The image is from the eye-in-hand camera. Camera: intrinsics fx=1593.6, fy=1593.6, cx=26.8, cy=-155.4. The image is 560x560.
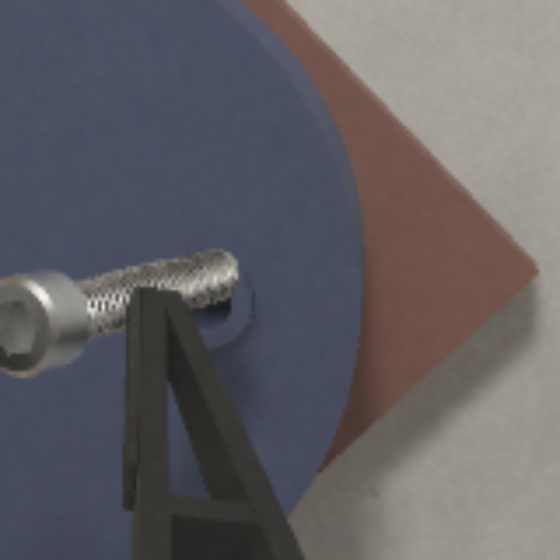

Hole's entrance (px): (206,303)
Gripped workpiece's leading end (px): (217,273)
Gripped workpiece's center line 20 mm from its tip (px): (108,302)
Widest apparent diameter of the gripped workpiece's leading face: 52 px
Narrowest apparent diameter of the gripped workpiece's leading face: 44 px
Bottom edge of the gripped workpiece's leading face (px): (217,299)
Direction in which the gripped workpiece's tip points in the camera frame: [0.57, 0.10, 0.82]
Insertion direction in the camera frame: [0.22, 0.09, 0.97]
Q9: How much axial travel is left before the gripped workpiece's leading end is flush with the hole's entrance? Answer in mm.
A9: Unclear from nearly end-on: probably 0 to 15 mm. A side view would settle it.
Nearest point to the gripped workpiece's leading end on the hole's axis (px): (192,326)
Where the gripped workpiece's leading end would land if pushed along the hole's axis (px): (230,254)
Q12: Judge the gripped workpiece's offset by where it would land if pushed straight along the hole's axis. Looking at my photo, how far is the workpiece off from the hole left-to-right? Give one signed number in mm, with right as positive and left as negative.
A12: +3 mm
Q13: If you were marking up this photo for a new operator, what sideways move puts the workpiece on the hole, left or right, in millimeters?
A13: Left, 3 mm
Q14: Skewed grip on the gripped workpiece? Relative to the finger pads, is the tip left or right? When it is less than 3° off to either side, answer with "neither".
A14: Right
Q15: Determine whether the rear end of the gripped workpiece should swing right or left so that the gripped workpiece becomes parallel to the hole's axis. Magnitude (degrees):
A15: 21.7° right
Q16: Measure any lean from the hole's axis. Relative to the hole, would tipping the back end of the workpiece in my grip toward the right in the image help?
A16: Yes
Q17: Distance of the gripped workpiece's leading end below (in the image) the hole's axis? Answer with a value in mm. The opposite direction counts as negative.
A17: -5
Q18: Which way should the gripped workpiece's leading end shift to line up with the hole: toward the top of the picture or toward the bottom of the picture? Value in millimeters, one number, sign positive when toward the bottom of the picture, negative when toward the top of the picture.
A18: +5
